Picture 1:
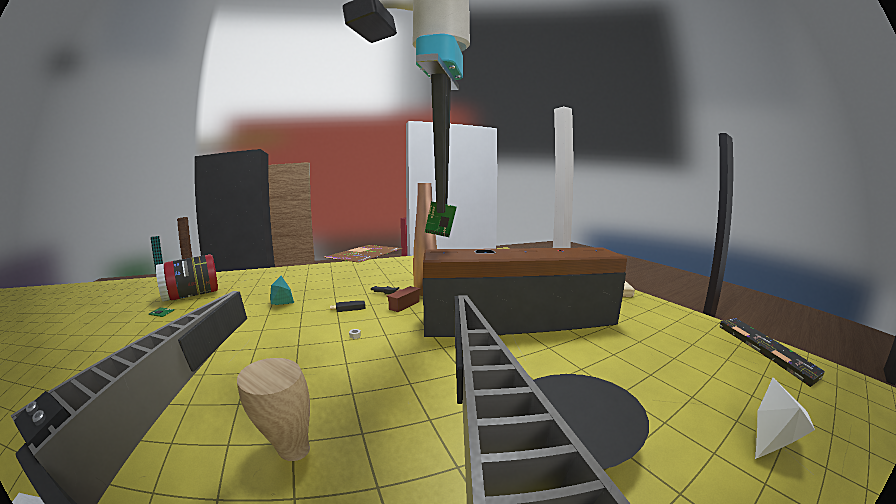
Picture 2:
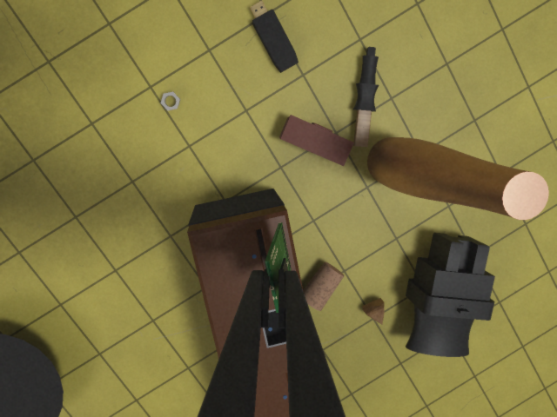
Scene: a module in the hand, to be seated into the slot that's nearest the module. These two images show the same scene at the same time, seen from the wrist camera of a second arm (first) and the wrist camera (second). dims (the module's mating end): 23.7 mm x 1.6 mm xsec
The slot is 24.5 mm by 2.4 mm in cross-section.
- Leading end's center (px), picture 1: [436, 234]
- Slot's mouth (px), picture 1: [443, 252]
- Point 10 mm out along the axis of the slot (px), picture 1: [443, 241]
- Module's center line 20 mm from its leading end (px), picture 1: [441, 215]
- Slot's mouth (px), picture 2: [263, 254]
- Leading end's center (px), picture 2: [285, 246]
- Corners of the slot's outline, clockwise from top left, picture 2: [256, 230], [261, 229], [271, 277], [266, 278]
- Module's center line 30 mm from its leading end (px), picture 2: [273, 285]
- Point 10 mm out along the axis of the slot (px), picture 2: [265, 260]
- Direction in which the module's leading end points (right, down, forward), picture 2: [0.17, -0.44, 0.88]
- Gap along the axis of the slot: 14.7 mm
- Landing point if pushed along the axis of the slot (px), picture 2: [281, 237]
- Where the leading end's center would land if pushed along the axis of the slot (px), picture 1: [437, 250]
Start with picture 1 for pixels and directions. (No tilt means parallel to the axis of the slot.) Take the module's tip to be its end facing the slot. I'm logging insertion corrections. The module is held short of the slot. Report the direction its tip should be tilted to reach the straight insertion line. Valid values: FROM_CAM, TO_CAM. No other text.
TO_CAM
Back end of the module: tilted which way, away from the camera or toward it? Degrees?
Toward the camera, 19°
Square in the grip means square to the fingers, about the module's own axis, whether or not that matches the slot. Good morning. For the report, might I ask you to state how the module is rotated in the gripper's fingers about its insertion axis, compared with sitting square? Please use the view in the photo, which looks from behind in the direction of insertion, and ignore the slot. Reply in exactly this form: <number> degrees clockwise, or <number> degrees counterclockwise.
11 degrees counterclockwise
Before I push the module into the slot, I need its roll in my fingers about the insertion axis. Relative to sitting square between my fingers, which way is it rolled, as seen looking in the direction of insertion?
Counterclockwise
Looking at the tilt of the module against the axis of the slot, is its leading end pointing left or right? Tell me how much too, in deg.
Left, 12°
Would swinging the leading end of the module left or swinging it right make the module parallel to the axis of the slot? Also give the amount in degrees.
Right, 12°
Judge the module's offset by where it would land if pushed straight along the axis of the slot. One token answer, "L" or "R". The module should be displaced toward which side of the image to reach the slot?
R
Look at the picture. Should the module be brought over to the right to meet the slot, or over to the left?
right
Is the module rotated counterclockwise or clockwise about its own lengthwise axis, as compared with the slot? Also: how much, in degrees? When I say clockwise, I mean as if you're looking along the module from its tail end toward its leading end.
Clockwise, 2°
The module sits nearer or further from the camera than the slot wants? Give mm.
Further, 9.6 mm.
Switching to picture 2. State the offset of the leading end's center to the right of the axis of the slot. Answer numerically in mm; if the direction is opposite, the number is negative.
10.4
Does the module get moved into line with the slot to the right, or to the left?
left
